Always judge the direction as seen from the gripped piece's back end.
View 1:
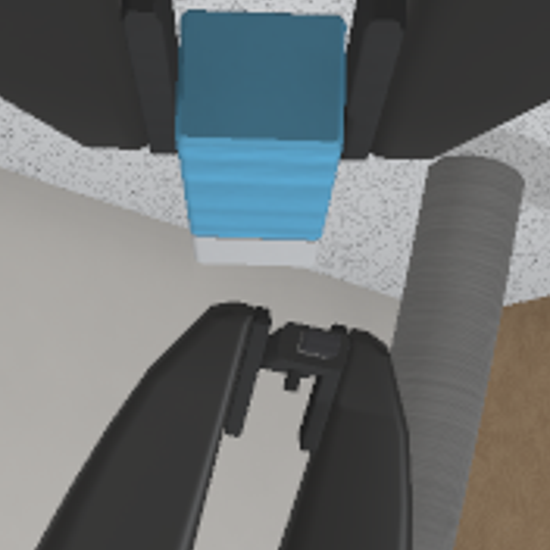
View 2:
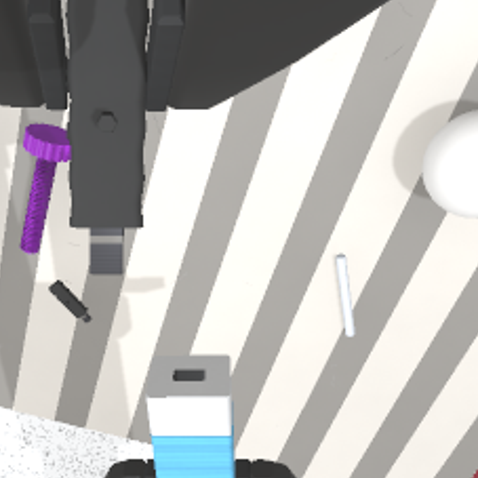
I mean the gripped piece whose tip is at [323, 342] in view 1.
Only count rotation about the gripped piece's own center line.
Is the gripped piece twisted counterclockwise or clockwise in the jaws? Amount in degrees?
0.0°
